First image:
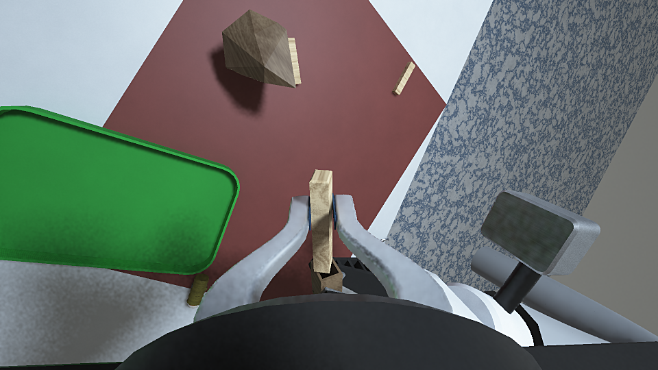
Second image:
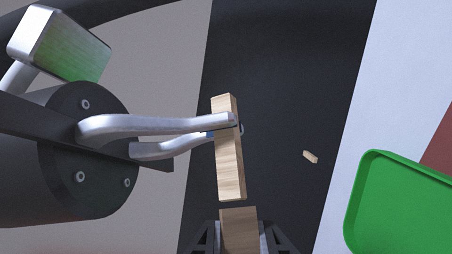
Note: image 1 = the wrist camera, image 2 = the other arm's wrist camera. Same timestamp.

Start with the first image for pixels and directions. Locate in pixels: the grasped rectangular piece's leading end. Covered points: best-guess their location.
(323, 265)
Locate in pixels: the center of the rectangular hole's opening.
(326, 267)
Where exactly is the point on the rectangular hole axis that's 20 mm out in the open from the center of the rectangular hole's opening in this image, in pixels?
(325, 235)
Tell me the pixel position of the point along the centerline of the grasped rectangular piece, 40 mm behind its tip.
(321, 193)
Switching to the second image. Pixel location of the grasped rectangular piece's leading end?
(233, 200)
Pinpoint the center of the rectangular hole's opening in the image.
(236, 207)
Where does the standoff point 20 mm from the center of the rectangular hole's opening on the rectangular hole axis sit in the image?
(231, 160)
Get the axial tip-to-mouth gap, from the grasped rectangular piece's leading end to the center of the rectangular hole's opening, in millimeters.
3 mm
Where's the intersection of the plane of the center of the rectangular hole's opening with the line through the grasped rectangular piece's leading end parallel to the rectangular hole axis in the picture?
(234, 208)
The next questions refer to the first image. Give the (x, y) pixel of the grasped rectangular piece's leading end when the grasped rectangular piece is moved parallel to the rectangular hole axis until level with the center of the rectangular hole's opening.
(323, 269)
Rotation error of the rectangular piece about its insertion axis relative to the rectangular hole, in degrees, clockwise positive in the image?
+33
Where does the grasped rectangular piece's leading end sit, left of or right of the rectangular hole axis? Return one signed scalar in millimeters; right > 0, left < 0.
-1
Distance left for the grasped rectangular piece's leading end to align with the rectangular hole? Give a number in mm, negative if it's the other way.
-1
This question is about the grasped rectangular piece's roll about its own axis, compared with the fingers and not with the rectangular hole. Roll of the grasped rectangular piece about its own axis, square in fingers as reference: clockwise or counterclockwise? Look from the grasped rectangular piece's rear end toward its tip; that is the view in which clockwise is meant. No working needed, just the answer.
clockwise
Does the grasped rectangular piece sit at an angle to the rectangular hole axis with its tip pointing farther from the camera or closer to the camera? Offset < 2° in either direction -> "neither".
neither
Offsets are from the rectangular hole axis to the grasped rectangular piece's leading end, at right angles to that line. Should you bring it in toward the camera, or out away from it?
Out away from it
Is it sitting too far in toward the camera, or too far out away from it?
Too far in toward the camera
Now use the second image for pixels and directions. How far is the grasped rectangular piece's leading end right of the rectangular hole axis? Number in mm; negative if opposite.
-1
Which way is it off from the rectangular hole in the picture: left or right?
Left
